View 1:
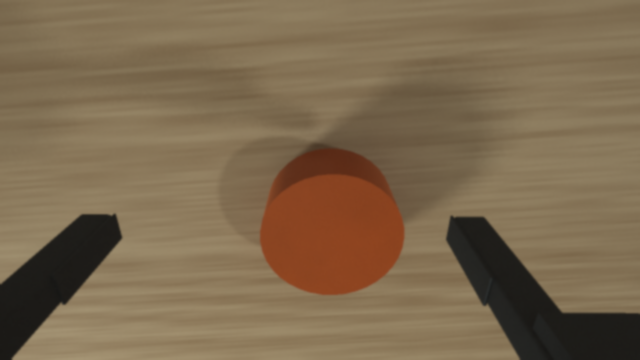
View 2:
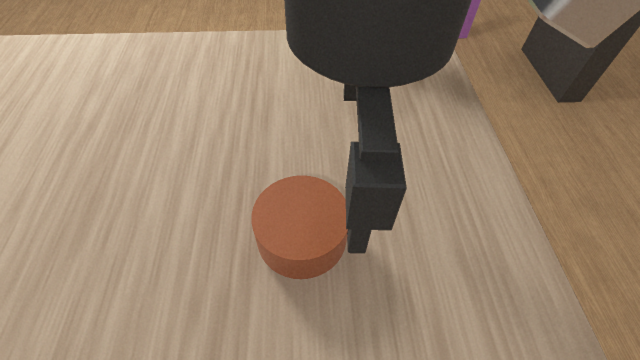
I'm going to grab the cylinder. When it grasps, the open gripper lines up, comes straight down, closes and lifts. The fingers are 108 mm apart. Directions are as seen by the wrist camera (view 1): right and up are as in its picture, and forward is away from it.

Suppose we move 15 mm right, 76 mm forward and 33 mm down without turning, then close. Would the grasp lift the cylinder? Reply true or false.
false

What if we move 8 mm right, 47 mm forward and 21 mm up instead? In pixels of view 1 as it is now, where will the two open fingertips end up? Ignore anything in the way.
[194, 167] and [428, 169]

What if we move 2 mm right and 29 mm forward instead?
[164, 217] and [426, 219]
